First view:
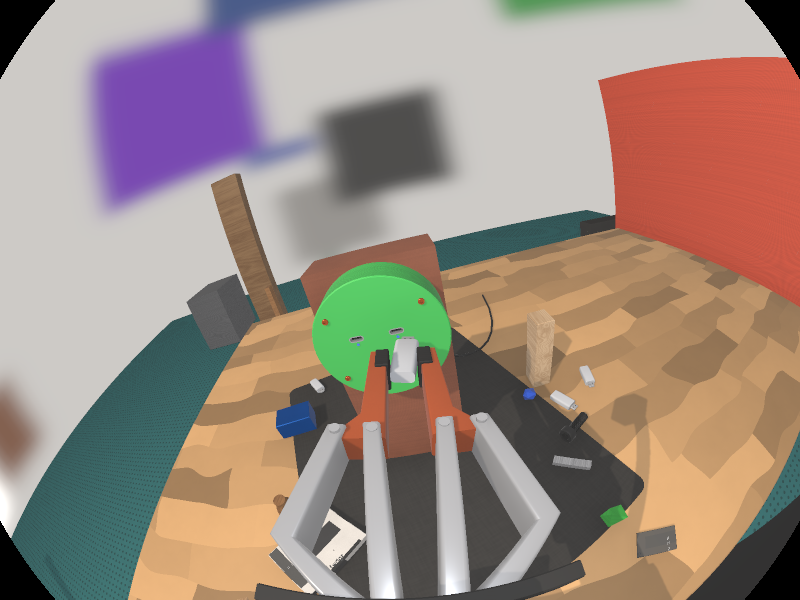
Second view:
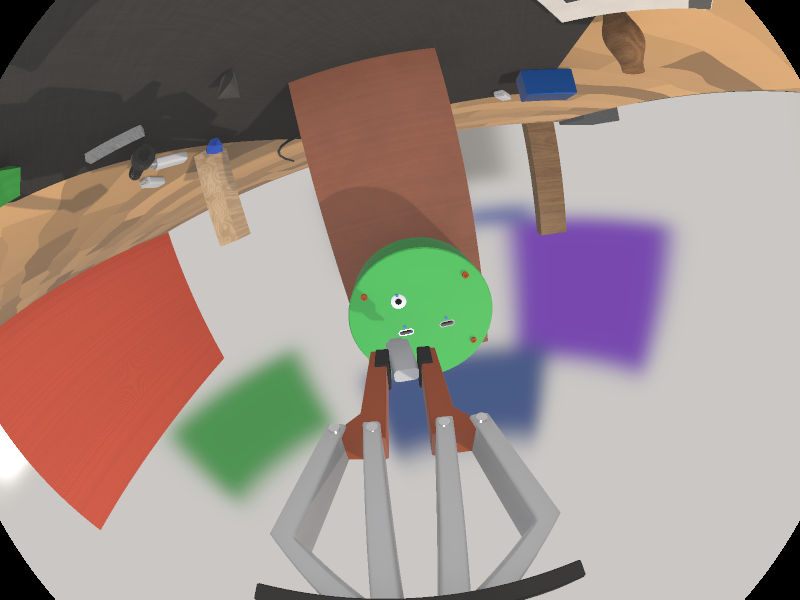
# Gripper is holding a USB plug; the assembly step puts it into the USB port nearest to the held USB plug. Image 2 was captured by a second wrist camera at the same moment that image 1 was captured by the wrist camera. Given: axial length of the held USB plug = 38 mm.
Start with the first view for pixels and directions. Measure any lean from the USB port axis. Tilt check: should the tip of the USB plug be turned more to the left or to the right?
left

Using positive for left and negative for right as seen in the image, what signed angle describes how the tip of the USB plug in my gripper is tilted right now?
-8°

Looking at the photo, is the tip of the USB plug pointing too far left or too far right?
It's pointing too far right.

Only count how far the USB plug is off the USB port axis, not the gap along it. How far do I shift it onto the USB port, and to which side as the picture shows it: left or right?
7 mm to the left

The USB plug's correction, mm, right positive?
-7 mm

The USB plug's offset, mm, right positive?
7 mm

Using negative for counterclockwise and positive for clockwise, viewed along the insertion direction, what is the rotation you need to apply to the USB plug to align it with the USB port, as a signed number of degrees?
-9°

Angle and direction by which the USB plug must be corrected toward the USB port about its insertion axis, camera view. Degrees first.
9° counterclockwise

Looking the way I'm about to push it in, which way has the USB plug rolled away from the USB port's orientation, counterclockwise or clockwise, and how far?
Clockwise, 9°.
